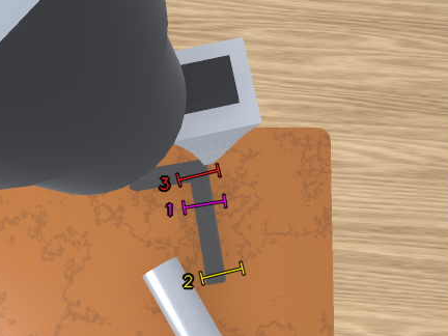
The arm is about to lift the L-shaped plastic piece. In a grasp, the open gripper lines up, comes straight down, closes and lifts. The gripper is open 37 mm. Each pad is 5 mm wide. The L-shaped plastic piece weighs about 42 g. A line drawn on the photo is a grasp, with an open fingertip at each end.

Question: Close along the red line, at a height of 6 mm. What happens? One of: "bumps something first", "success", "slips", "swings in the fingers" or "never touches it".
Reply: bumps something first
